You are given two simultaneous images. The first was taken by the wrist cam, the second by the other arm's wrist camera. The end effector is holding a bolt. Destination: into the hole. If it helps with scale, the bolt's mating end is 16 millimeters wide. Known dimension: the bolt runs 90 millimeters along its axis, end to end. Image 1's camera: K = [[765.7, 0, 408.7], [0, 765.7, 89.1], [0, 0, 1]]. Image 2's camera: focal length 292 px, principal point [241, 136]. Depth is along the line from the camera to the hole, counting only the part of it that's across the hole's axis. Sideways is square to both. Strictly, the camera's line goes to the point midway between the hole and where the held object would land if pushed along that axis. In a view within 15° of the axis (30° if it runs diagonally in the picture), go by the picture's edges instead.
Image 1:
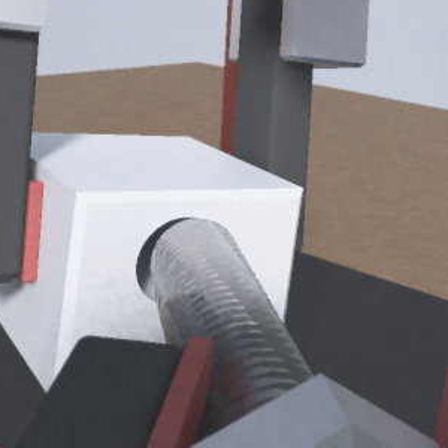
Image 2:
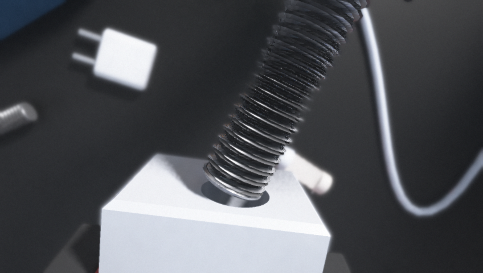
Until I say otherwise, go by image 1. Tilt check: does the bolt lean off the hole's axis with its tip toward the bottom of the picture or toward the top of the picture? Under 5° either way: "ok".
Up

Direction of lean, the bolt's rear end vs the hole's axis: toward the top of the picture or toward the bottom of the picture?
Down

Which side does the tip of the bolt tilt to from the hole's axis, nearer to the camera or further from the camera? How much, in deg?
Further, 16°

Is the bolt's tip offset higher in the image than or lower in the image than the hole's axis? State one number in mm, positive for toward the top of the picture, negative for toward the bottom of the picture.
1.8
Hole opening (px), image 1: [180, 260]
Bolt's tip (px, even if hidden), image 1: [194, 258]
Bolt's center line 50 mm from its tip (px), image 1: [241, 378]
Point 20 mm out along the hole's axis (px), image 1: [230, 298]
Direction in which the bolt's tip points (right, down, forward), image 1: [-0.38, -0.10, 0.92]
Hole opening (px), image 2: [235, 191]
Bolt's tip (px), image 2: [231, 182]
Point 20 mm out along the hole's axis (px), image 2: [247, 110]
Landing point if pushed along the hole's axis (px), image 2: [229, 193]
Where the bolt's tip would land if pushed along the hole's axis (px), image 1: [187, 253]

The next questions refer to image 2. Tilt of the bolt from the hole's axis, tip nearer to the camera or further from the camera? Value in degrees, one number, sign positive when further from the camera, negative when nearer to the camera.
0

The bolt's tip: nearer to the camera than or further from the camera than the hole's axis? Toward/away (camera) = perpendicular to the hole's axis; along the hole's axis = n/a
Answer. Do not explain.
Nearer

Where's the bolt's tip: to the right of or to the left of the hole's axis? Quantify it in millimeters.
Left, 1.3 mm

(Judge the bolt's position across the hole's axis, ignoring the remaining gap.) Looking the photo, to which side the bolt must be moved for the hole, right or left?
Right
